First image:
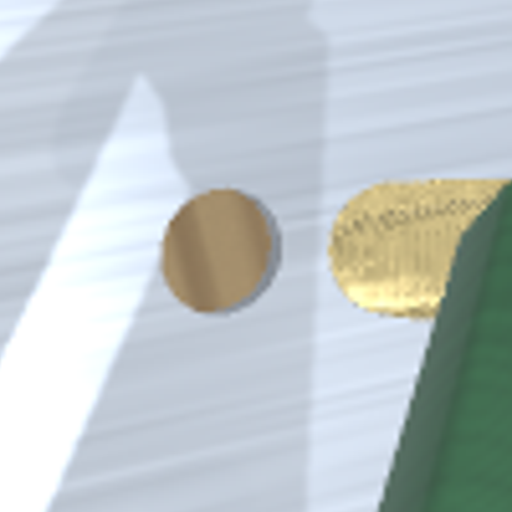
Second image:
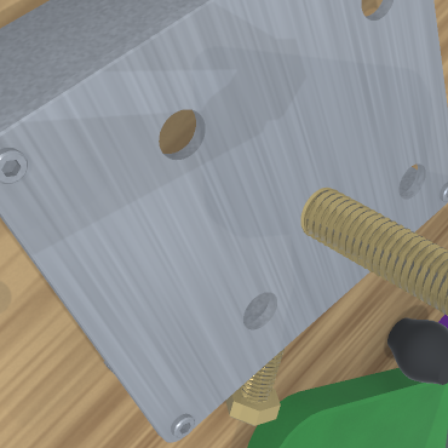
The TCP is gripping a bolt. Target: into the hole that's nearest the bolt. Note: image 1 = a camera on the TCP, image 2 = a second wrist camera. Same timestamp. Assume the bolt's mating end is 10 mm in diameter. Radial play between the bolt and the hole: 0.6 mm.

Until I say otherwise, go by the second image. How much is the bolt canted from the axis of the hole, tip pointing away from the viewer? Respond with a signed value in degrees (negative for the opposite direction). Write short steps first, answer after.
If it were straight, the bolt would be seen about 52° from end-on
It's seen about 53° from end-on
Its back end leans 53 - 52 = 1° away from the viewer, so its tip points toward the viewer
Final answer: -1
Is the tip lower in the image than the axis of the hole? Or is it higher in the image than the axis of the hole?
higher
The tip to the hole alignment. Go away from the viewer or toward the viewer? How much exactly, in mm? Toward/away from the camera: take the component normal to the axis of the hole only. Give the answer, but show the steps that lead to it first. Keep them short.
The second image: tip at (318, 210), hole at (182, 134)
The first image: tip at (388, 247), hole at (222, 251)
Let g be the gap along the axis, d the offset away from the second image's camera, and s the offset downward in the second image
s ≈ -1.9 mm
In the second image it looks 27.3 mm out along the axis: 0.67 g + 0.74 d + 0.01 s = 27.3
In the first image it looks -3.1 mm across the axis (down is positive): -0.77 d + 0.64 s = -3.1
Solving: g = 38.1 mm, d = 2.4 mm
Final answer: 2.4 mm toward
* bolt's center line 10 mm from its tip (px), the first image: (439, 250)
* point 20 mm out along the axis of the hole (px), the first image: (296, 269)
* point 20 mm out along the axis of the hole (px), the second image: (243, 174)
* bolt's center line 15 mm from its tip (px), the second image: (378, 244)
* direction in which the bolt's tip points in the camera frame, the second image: [-0.77, -0.42, 0.48]
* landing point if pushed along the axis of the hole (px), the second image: (195, 131)
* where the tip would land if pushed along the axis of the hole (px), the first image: (232, 217)
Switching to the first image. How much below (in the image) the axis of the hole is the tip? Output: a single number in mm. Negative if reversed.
-3.1
